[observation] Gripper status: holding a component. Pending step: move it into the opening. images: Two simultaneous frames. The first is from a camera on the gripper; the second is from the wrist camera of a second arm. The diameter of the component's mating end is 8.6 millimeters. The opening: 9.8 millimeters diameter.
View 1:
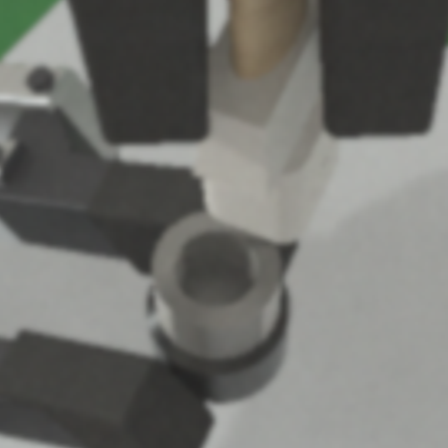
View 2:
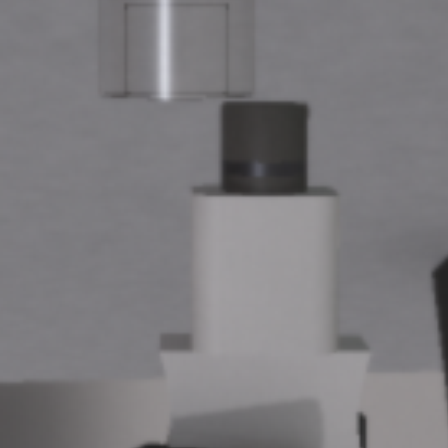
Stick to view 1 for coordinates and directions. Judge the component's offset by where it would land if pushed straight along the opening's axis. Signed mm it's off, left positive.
-6.7 mm
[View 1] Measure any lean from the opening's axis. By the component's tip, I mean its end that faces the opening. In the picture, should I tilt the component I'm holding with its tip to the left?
Yes
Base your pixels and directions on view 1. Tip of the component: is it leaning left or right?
Right.
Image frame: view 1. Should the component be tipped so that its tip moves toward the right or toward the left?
Its tip should move toward the left.
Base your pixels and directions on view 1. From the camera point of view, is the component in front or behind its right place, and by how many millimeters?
Behind, 6.5 mm
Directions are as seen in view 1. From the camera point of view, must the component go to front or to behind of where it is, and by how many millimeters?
To front, 6.5 mm
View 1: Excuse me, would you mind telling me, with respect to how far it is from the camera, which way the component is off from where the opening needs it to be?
Too far from the camera
